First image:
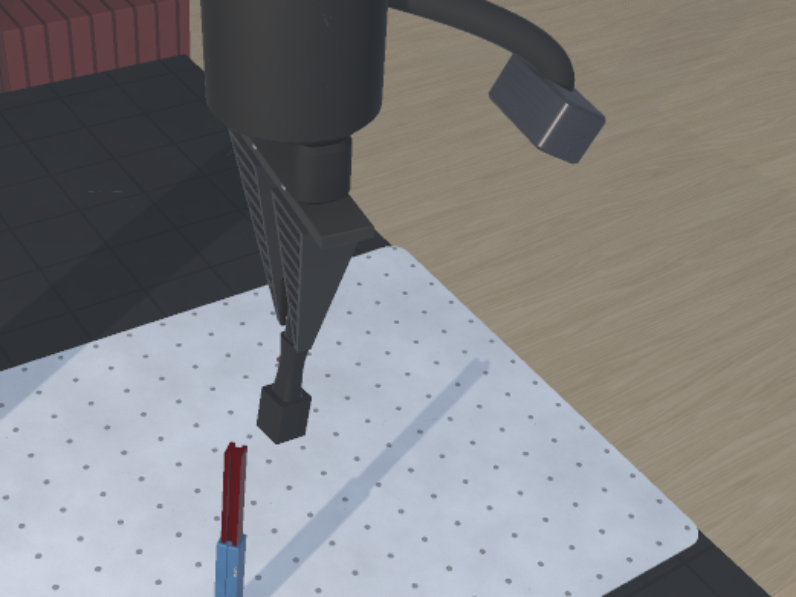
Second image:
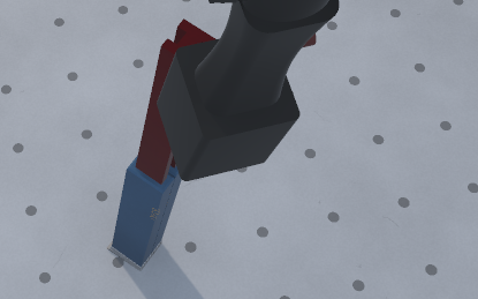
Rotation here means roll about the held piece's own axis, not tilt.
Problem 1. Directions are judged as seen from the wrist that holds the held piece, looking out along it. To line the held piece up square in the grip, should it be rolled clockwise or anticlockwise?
clockwise
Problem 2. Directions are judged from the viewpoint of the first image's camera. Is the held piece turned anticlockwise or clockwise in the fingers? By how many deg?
anticlockwise, 12.3°
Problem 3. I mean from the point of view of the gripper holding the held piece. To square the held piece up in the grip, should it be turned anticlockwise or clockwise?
clockwise
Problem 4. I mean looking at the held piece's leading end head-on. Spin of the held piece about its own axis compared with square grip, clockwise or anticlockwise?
clockwise
